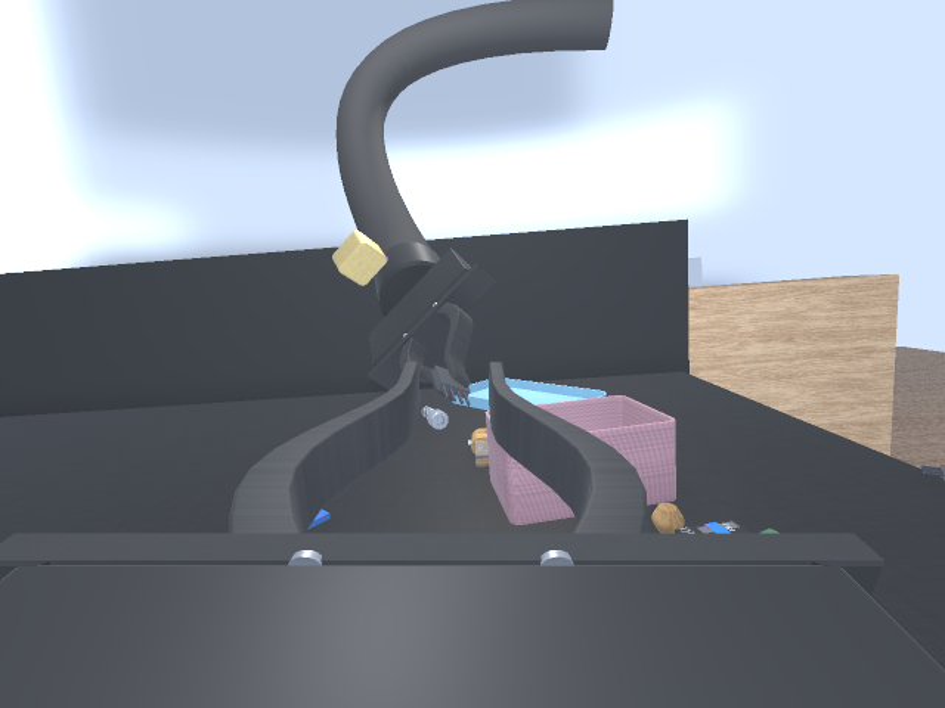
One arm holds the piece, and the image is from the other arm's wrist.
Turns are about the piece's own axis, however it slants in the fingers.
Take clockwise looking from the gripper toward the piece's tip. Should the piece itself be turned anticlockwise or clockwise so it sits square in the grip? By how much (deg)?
Anticlockwise, 16°
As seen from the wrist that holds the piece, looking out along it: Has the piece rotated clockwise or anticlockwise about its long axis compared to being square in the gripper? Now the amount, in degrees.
Clockwise, 16°
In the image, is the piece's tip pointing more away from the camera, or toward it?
Toward
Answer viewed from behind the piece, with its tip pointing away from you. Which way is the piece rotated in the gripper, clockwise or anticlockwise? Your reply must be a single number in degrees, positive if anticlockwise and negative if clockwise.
-16
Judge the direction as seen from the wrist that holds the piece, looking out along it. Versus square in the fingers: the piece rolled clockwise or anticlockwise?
Clockwise
